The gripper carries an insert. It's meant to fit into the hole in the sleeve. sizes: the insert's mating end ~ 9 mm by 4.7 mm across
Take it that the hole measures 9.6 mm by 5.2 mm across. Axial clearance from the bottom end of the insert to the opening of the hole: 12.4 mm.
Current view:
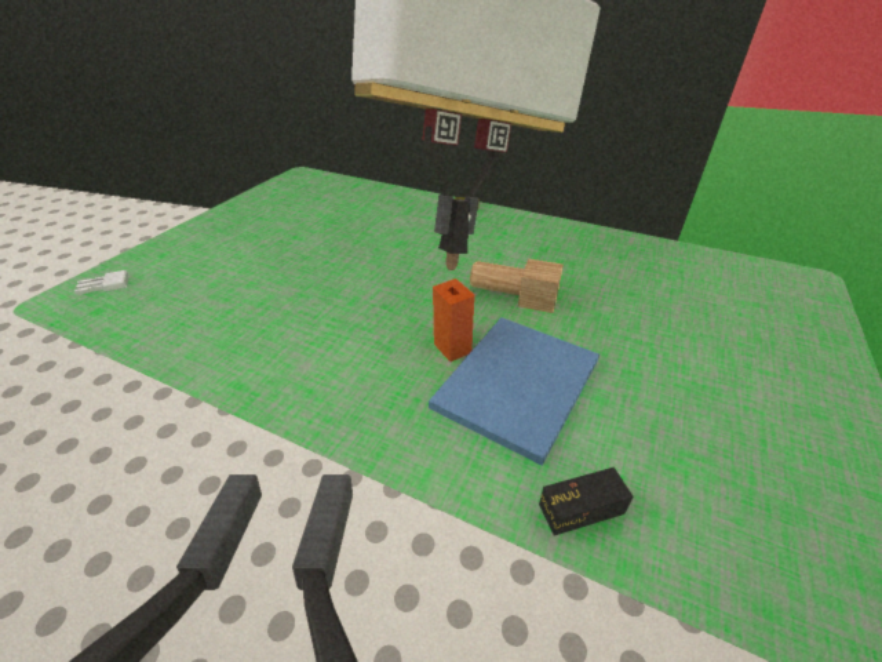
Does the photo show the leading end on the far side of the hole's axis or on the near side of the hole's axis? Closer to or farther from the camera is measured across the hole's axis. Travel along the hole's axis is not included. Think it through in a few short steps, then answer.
Leading end at (450, 269), hole at (453, 291)
Gap along the axis ≈ 12.4 mm
Pushed straight in, it lands at (450, 285)
Its miss has a component of 5.8 px to the far side
Scale that way ≈ 0.86 px/mm
Offset = 5.8 / 0.86 = 6.7 mm
So: far side
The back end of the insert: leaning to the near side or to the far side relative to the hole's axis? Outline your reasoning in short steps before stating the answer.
If it were straight, the insert would be seen about 57° from end-on
It's seen about 75° from end-on
Its back end leans 75 - 57 = 18° to the far side, so its leading end points to the near side
So: far side
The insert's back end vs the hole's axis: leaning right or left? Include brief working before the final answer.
Leading end at (450, 269)
30 mm back along its center line: (456, 223)
If it were straight, that would be at (450, 227)
The difference has a component of 6.1 px right
At about 1.61 px/mm, that's 6.1 / 1.61 = 3.8 mm
Its back end leans asin(3.8 / 30) = 7° that way, so its leading end points left
So: right
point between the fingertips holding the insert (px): (454, 233)
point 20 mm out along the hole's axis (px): (453, 265)
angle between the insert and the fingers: 0°
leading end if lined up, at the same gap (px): (453, 275)
